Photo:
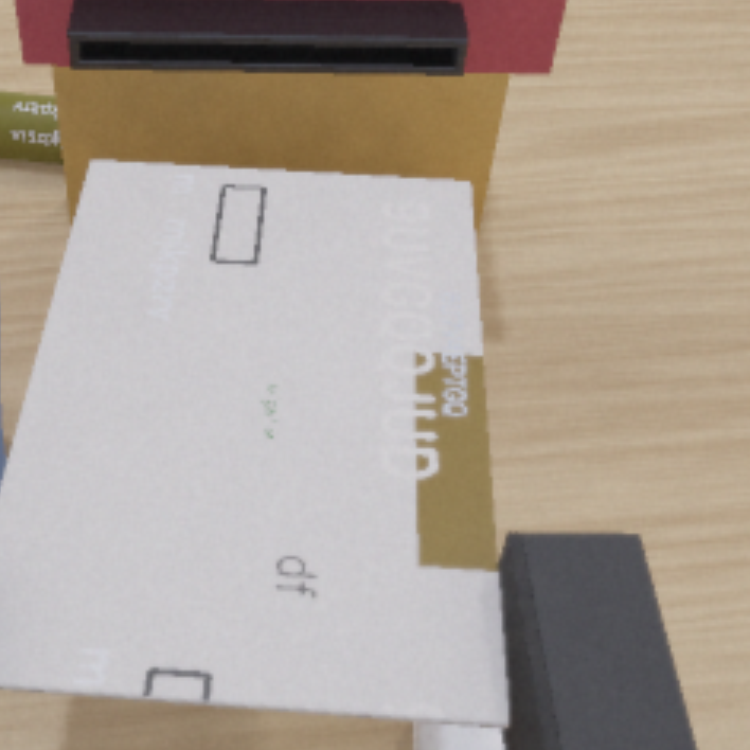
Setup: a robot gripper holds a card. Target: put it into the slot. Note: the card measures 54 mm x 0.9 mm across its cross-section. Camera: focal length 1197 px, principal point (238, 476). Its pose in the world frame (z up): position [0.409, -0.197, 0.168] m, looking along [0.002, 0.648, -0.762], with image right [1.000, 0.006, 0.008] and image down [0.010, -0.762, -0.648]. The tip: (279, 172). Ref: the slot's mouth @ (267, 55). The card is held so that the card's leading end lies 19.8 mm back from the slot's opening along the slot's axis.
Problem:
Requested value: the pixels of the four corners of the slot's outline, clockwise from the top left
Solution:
(78, 43), (457, 49), (454, 67), (80, 61)
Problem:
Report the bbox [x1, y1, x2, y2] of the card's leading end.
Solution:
[100, 159, 460, 185]
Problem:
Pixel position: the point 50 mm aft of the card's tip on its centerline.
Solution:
(253, 430)
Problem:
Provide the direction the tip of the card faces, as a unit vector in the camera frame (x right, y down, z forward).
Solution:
[0.08, -0.76, 0.65]
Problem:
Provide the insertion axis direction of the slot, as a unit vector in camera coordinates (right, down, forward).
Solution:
[0.02, -0.76, 0.65]
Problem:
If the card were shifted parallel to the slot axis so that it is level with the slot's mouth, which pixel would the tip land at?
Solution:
(278, 95)
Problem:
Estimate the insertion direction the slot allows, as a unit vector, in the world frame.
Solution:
[0.01, 1.00, 0.00]
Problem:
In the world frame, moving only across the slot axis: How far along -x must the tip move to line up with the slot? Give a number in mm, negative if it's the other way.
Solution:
1.9
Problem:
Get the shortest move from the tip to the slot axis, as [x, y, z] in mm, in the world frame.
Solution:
[-1.9, 0.0, 6.6]
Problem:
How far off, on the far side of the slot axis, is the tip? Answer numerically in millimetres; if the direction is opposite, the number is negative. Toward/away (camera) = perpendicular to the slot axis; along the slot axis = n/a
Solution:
6.6
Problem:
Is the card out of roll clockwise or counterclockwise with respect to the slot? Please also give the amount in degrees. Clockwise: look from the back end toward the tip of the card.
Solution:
0°
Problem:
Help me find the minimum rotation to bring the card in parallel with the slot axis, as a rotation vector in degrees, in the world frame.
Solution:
[0, 0, 4]
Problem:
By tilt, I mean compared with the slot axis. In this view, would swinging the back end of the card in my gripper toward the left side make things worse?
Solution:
Yes
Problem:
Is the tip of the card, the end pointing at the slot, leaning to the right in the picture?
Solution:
Yes
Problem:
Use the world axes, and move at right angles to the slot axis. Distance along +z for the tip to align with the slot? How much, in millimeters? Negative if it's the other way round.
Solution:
6.6
